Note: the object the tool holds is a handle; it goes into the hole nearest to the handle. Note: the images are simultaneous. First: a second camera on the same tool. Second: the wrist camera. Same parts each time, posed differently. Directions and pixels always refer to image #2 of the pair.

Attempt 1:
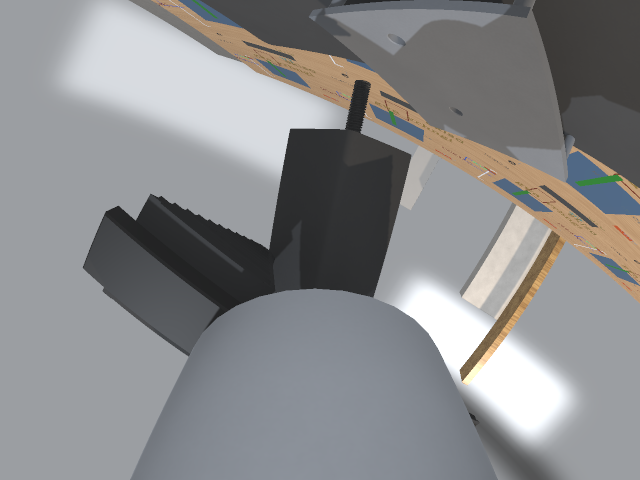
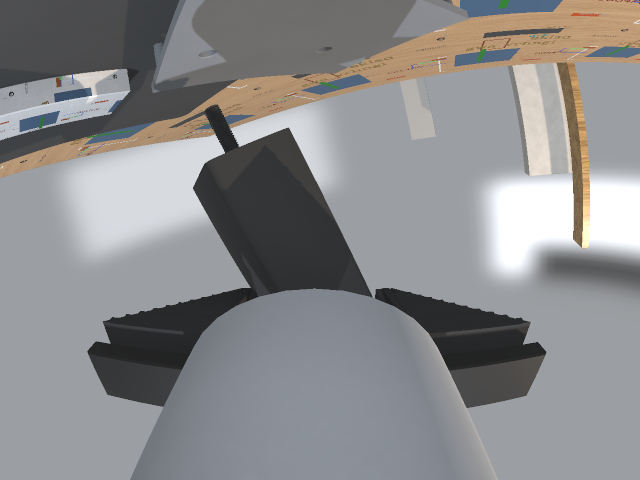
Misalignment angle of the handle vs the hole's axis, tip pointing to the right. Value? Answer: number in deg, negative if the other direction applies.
-13.7

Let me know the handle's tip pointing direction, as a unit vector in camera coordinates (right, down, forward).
[-0.47, -0.87, -0.16]

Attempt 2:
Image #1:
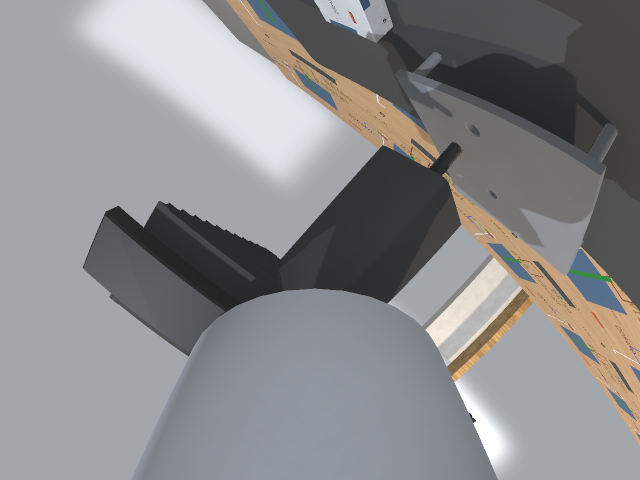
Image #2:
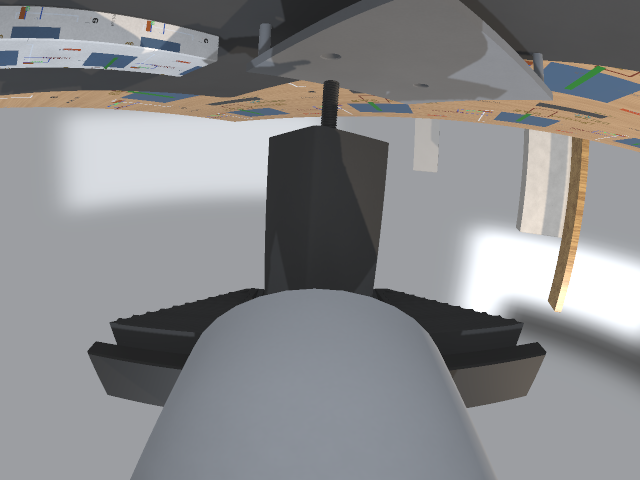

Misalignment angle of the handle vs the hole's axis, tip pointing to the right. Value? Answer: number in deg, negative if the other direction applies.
2.1

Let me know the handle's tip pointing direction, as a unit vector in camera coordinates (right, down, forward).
[0.07, -0.99, -0.13]
